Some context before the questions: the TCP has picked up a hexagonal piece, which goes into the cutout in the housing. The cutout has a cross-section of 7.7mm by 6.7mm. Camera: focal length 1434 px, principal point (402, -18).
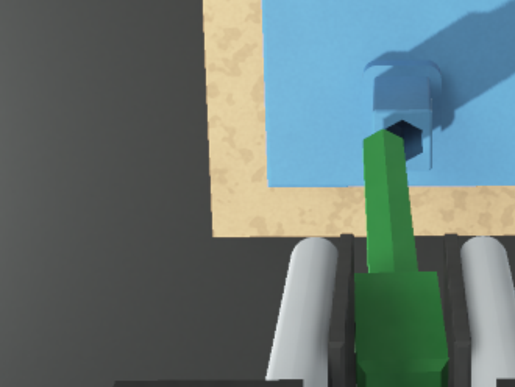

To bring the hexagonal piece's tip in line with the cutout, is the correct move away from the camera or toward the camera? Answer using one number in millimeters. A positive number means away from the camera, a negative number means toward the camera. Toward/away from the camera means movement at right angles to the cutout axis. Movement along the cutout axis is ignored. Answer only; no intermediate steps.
0.0
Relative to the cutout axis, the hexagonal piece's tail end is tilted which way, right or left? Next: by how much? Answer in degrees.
2° right
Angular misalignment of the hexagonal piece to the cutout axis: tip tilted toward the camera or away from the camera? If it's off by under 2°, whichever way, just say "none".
none
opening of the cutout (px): (402, 141)
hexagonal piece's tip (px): (382, 149)
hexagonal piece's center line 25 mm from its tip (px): (388, 218)
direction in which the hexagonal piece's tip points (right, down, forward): [-0.04, -0.29, 0.96]
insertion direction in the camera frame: [0.00, -0.27, 0.96]
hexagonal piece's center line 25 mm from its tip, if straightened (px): (381, 215)
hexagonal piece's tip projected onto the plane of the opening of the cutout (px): (383, 141)
